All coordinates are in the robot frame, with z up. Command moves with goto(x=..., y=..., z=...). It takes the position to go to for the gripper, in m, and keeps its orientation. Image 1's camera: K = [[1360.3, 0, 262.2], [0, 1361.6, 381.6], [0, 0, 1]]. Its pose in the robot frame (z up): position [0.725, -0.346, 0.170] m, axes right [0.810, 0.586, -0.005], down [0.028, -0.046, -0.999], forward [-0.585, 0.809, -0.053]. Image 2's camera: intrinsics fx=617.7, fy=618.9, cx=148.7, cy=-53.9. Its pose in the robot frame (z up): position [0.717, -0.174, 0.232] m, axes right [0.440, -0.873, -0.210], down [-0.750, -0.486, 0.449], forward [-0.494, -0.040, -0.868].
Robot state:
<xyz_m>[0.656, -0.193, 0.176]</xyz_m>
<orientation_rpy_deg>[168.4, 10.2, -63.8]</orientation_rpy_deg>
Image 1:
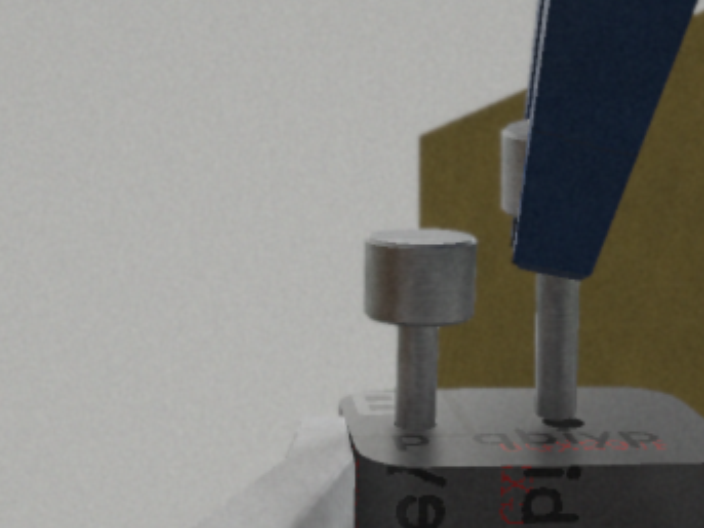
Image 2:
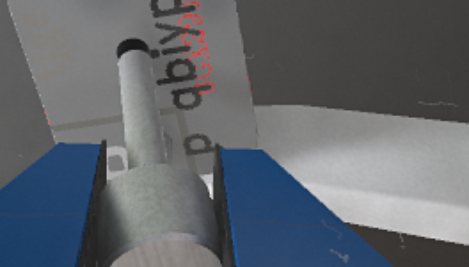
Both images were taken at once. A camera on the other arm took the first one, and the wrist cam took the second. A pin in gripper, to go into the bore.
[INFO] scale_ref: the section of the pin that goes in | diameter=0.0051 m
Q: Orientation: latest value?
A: [168.4, 10.2, -63.8]
